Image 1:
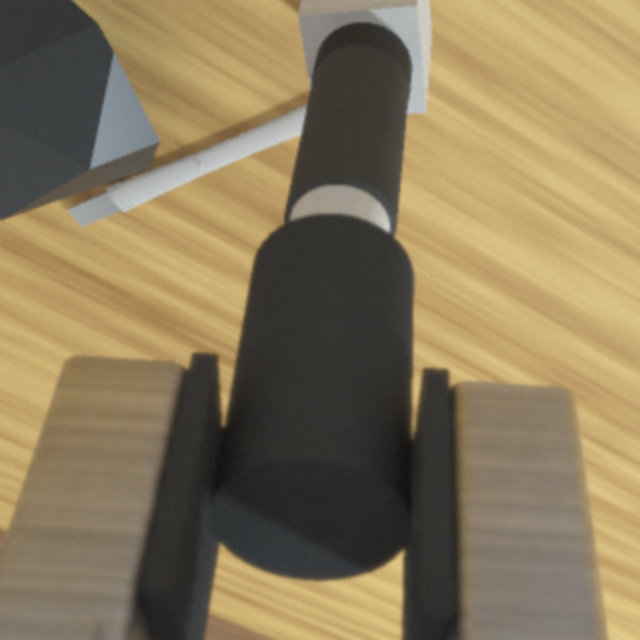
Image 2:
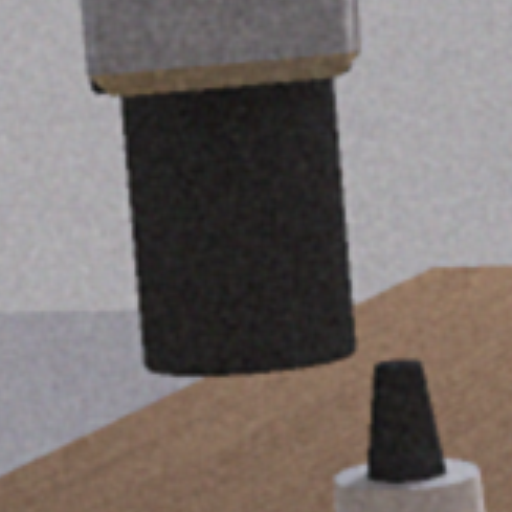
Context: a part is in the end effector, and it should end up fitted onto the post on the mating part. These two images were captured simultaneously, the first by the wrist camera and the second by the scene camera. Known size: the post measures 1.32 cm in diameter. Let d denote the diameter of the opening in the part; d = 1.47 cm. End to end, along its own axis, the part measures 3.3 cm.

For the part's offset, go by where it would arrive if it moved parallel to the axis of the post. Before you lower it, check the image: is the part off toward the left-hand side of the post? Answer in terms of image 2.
Yes

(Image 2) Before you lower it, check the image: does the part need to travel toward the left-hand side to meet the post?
No

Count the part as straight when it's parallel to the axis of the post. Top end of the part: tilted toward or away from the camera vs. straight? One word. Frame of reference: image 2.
away

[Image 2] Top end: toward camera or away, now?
away

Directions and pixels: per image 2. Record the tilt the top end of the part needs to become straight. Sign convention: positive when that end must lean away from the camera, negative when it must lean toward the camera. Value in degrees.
-2.1°
